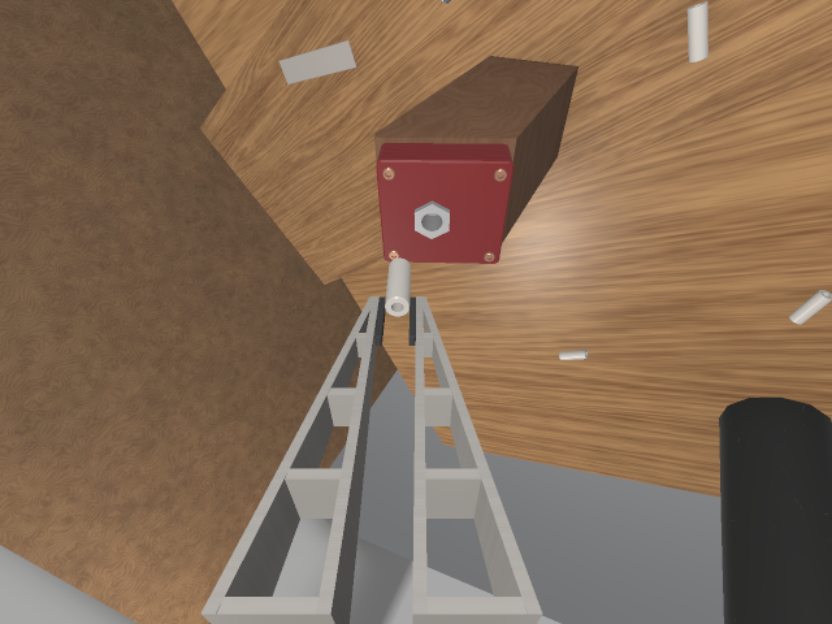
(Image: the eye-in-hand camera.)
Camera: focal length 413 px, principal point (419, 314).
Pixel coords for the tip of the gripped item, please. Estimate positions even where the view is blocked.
(400, 267)
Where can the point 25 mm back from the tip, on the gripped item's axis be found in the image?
(397, 305)
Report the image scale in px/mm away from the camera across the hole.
1.9
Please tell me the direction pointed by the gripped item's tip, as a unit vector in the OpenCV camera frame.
[0.00, -0.64, 0.77]
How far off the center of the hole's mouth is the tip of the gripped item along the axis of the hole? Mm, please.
33.4 mm
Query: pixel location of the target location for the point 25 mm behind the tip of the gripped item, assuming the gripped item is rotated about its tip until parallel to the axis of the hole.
(394, 310)
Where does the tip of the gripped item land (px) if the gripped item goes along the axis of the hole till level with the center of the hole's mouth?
(405, 223)
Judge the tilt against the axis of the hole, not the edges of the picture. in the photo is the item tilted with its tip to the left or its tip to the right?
left
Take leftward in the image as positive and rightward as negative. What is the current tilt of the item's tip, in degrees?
2°
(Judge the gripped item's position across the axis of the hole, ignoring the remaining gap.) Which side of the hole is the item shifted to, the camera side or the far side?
The far side, 1.6 mm.
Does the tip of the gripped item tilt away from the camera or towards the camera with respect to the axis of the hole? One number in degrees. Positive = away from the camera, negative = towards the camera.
6
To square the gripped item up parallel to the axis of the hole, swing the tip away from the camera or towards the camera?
Towards
